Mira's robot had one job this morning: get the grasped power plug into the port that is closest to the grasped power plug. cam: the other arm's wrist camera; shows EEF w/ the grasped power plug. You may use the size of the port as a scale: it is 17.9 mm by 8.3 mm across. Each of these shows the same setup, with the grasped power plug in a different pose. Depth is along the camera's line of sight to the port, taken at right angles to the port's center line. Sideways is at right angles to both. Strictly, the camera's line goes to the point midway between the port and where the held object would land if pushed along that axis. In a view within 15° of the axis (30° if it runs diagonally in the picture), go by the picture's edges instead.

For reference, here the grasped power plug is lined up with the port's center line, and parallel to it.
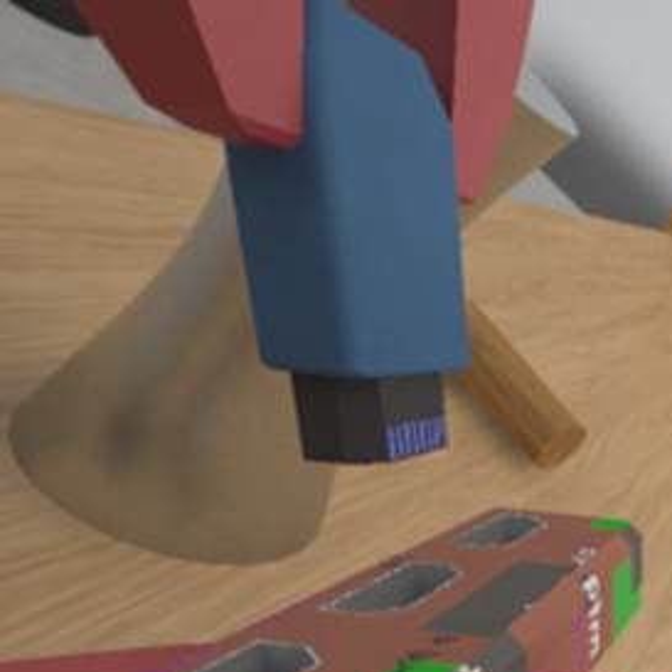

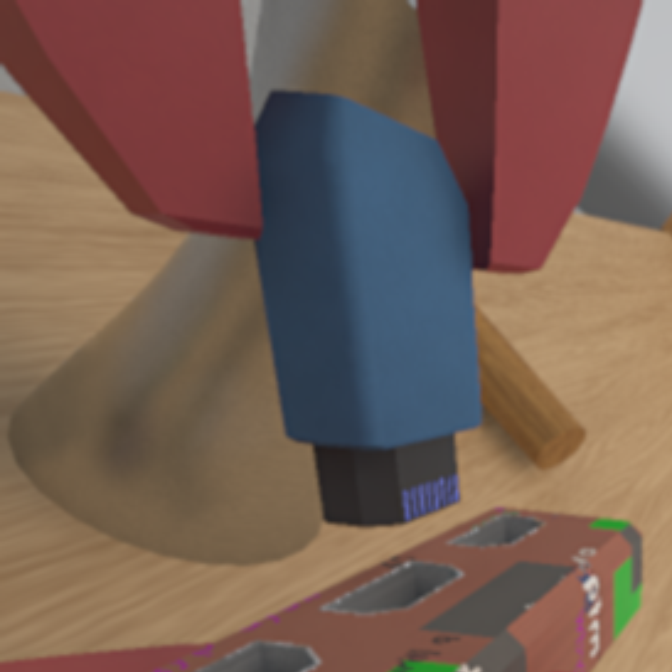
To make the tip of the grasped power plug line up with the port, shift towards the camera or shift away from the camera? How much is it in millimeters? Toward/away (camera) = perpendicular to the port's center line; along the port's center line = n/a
towards, 1 mm
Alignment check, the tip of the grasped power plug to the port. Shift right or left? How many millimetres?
left, 1 mm
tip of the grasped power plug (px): (404, 510)

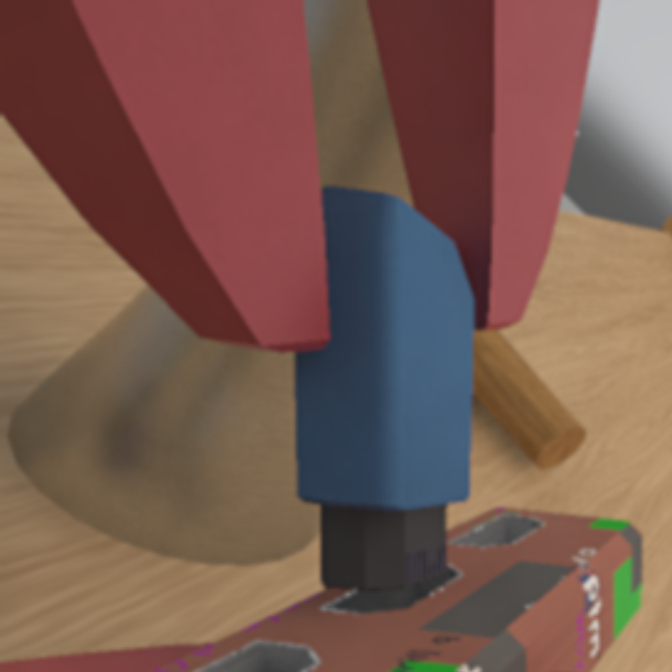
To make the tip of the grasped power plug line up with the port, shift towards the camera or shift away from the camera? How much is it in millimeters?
away, 1 mm
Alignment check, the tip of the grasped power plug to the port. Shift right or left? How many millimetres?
right, 1 mm
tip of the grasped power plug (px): (394, 578)

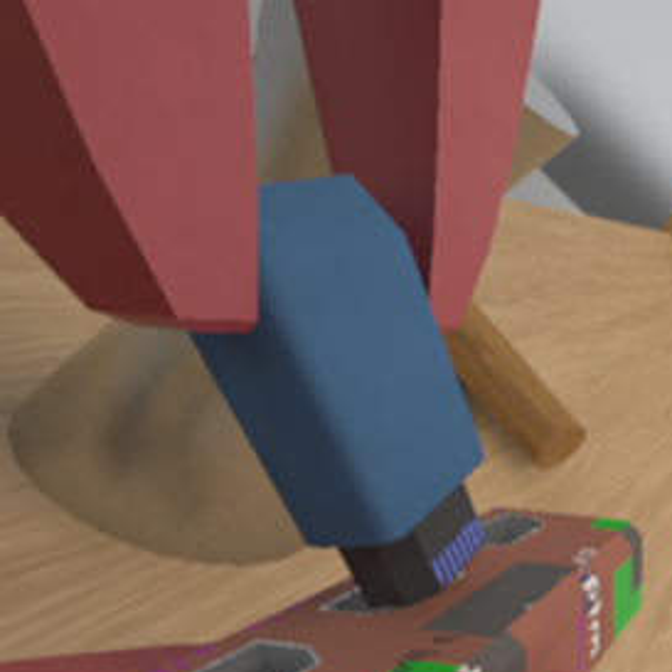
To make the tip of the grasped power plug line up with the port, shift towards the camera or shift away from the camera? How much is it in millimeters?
away, 2 mm
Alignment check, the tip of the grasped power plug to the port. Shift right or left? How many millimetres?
left, 4 mm
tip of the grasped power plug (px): (437, 567)

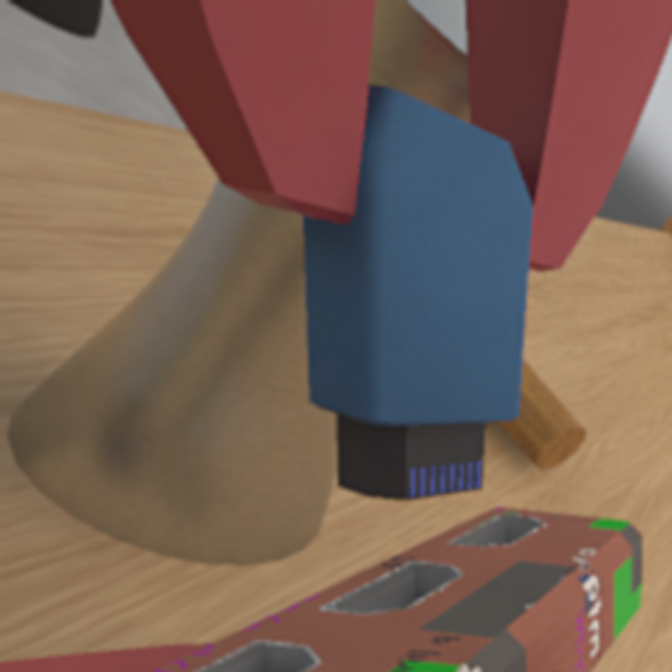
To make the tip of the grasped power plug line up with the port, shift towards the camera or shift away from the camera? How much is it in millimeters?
towards, 4 mm
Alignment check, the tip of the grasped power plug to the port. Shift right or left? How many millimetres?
left, 3 mm
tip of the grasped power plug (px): (423, 487)
